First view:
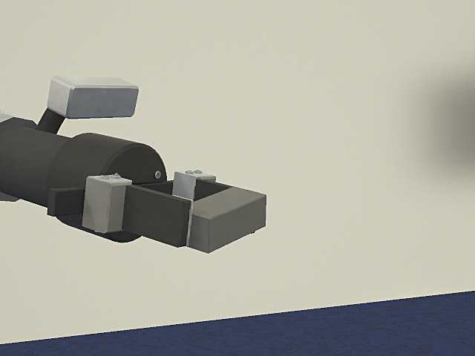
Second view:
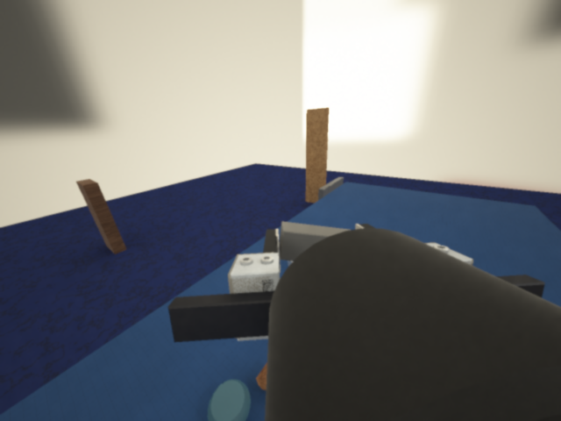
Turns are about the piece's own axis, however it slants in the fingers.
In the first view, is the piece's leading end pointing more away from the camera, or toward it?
Toward
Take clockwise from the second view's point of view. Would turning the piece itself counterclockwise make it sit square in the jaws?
Yes
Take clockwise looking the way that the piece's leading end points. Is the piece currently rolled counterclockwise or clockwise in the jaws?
Clockwise
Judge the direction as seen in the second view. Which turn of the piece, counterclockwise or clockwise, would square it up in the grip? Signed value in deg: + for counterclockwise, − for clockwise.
10
